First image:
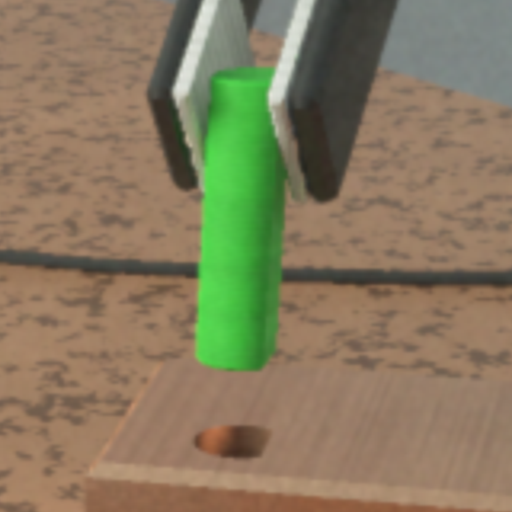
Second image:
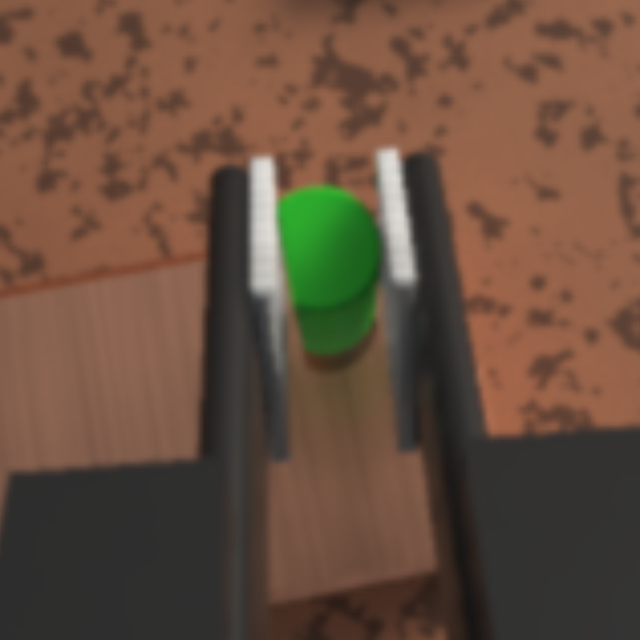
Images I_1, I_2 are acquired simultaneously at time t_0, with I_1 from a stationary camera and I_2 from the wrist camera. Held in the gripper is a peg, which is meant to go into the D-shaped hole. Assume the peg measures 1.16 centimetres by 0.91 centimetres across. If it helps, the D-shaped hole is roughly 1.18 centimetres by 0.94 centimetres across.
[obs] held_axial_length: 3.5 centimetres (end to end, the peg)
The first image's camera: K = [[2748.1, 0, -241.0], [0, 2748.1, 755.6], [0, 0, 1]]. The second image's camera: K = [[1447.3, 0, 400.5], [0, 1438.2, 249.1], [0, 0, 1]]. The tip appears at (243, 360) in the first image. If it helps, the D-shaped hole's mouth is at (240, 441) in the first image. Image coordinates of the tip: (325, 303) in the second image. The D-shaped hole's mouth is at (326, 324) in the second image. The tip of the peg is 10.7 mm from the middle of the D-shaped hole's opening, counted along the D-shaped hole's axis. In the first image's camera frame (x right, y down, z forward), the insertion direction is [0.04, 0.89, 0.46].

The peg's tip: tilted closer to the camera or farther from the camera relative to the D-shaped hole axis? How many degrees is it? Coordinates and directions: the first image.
4.5 degrees closer
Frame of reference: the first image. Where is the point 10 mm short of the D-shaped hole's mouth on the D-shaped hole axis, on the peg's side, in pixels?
(243, 365)
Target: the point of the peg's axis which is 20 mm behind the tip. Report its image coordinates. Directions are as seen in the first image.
(252, 199)
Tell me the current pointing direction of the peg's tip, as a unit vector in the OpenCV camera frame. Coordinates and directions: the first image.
[0.01, 0.92, 0.39]
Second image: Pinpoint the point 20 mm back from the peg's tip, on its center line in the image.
(321, 275)
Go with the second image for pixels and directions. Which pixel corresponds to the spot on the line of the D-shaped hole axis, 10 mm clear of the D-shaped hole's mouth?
(324, 305)
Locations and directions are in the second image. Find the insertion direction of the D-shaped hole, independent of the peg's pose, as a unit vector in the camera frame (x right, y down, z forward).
[-0.03, 0.26, 0.97]
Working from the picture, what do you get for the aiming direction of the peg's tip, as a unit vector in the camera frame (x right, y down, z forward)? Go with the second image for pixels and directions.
[-0.04, 0.18, 0.98]
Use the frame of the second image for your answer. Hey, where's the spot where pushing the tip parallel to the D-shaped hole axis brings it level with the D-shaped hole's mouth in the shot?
(327, 323)
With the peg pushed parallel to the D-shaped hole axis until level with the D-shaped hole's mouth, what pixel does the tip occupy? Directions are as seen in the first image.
(240, 441)
